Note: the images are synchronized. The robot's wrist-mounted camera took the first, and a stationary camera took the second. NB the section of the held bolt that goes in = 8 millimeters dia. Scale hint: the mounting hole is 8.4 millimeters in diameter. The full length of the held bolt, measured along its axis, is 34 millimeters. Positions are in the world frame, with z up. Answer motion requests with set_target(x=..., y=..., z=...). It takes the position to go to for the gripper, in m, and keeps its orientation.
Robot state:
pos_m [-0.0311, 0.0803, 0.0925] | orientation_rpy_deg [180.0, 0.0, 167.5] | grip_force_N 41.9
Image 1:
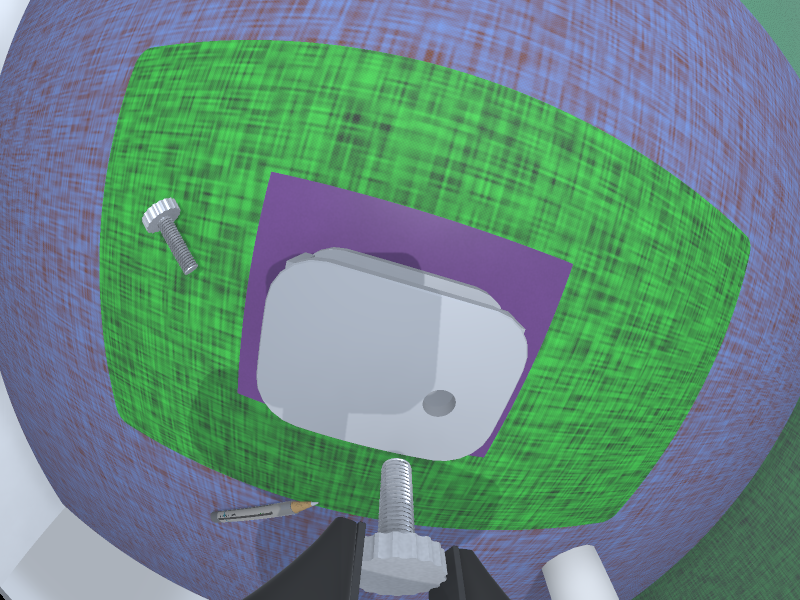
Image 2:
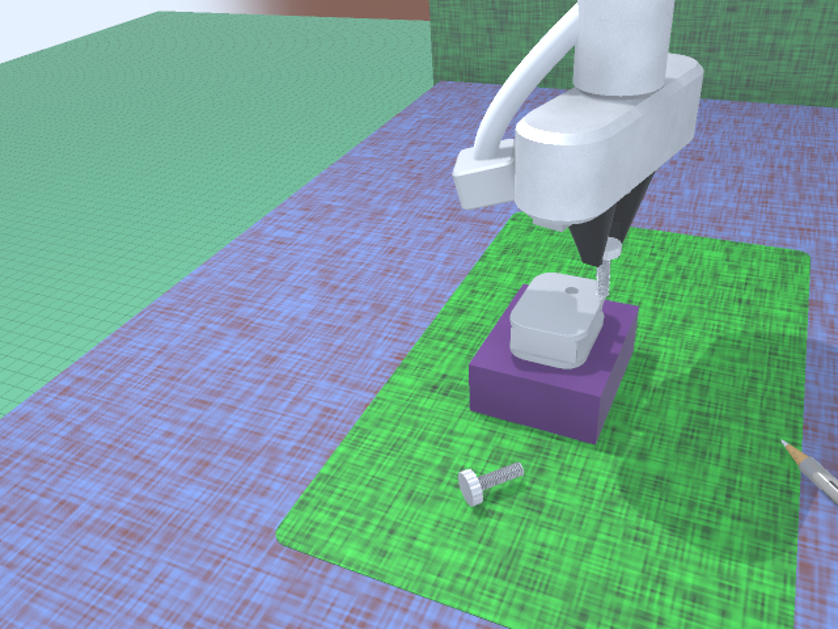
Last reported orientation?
[180.0, 0.0, 167.5]
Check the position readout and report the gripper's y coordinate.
0.0803 m
